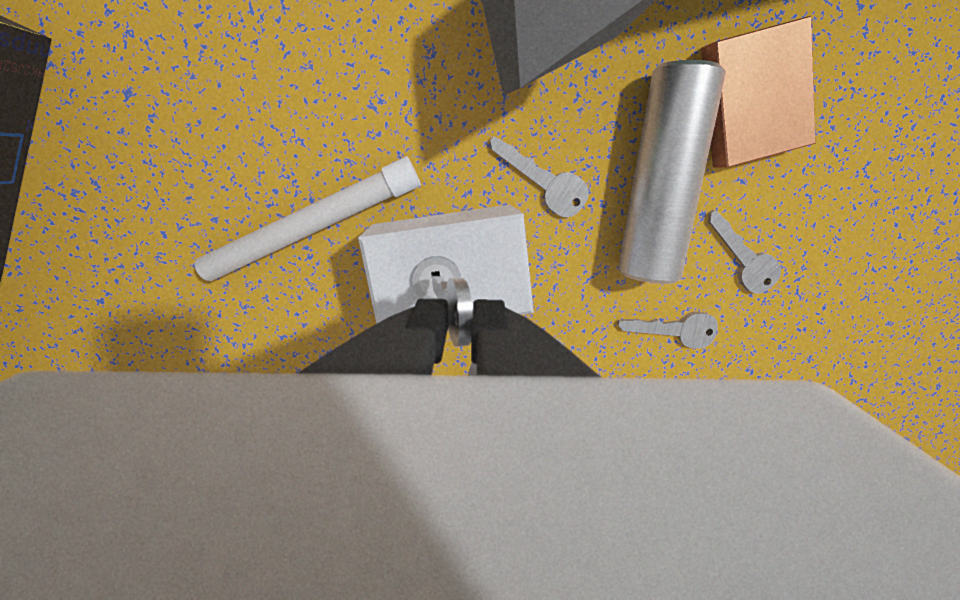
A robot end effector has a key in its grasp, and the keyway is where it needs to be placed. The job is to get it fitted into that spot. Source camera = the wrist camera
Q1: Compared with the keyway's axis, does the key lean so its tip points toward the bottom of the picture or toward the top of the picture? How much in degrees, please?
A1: Down, 2°
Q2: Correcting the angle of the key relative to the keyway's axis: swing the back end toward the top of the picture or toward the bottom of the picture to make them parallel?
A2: Down
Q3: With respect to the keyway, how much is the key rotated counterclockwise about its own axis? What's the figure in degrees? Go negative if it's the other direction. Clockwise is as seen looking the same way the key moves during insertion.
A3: -8
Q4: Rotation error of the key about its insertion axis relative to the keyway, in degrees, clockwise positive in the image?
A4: +8
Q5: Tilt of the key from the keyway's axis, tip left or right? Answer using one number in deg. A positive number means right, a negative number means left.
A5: -10
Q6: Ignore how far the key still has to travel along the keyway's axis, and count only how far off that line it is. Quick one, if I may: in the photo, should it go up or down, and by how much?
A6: Down, 3 mm
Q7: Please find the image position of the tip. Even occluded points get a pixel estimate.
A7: [435, 279]
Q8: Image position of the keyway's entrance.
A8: [436, 281]
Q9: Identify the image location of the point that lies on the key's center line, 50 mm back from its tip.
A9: [463, 319]
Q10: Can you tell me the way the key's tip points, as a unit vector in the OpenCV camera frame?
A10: [-0.24, -0.24, 0.94]
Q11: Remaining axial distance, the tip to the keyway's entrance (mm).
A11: 7 mm
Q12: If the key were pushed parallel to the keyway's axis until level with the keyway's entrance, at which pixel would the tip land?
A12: [435, 274]
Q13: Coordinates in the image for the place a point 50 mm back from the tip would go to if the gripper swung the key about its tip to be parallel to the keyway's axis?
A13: [432, 326]
